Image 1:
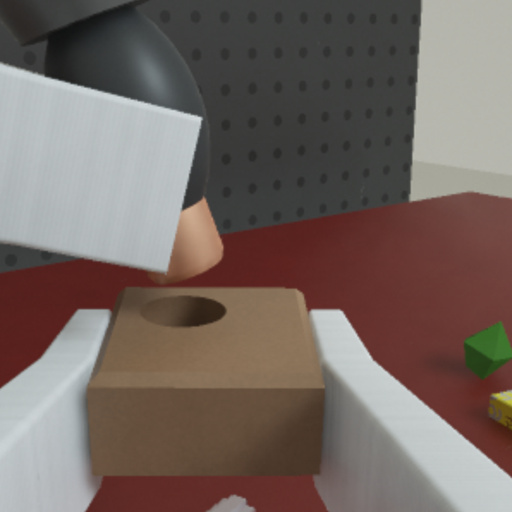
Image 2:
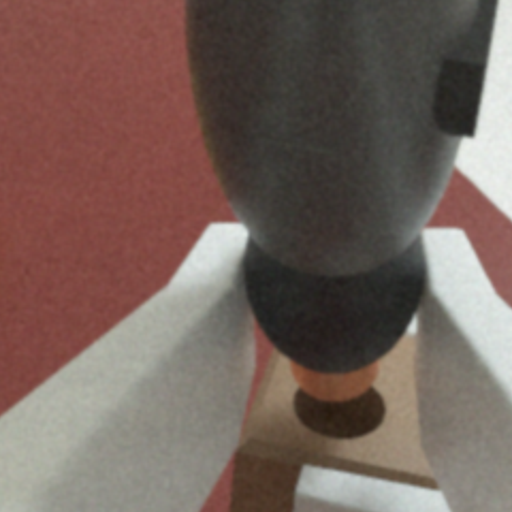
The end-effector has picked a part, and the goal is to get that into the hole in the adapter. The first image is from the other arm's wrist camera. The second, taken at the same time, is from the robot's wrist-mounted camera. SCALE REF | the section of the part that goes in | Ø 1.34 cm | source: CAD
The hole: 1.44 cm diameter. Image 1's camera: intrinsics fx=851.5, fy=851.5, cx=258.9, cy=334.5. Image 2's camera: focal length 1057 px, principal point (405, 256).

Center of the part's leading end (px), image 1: (188, 268)
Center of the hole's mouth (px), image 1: (183, 310)
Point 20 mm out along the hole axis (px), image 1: (181, 192)
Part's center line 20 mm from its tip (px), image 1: (142, 153)
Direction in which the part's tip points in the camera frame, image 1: [0.33, 0.88, 0.33]
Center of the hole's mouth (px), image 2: (339, 405)
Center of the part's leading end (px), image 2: (335, 366)
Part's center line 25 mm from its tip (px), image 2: (334, 273)
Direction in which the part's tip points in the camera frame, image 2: [-0.05, 0.57, 0.82]
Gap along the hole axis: 6.8 mm
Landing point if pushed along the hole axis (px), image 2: (330, 399)
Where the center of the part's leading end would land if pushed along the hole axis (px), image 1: (189, 307)

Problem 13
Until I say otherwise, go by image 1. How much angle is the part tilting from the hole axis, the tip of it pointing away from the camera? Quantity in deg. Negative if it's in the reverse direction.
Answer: -4.3

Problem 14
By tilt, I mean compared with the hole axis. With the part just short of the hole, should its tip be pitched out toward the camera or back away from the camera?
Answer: Back away from the camera

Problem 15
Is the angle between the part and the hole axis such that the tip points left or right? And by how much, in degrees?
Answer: Right, 20.2°

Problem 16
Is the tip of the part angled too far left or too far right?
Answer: Too far right

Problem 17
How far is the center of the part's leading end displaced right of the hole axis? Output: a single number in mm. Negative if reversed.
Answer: 1.0

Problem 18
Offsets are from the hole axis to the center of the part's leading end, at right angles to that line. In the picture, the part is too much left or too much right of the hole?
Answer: Too much right

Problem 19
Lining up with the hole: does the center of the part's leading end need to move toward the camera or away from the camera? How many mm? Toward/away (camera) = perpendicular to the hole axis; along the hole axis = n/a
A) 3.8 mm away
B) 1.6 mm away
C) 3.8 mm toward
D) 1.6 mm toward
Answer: D

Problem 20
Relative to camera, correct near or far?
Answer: Near
